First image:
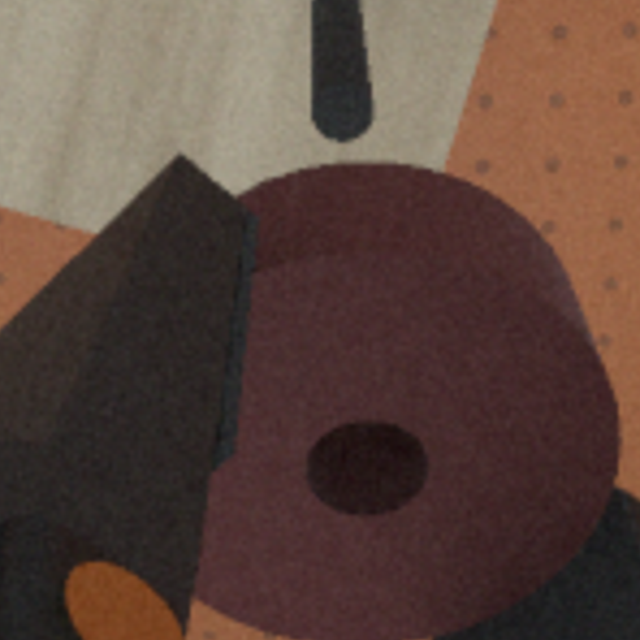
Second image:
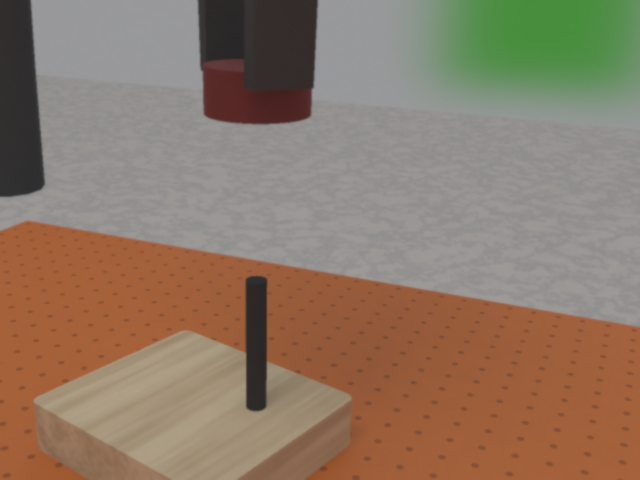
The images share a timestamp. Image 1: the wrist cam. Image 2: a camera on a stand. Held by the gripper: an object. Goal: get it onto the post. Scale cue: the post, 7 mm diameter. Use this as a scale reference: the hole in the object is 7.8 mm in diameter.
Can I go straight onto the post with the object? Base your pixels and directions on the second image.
Yes. It's lined up and straight, so guide it straight on.
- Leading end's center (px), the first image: (360, 357)
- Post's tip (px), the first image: (342, 113)
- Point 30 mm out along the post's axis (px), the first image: (349, 226)
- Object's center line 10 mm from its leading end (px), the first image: (365, 431)
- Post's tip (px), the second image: (256, 279)
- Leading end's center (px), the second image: (257, 114)
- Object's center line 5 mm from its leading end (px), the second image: (257, 97)
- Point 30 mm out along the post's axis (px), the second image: (256, 189)
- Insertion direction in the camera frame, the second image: [-0.02, 0.95, 0.33]
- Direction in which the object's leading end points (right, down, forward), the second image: [-0.02, 0.95, 0.33]
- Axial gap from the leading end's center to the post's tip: 53.5 mm
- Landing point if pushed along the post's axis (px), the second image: (257, 279)
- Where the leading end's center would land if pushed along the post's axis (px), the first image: (345, 111)
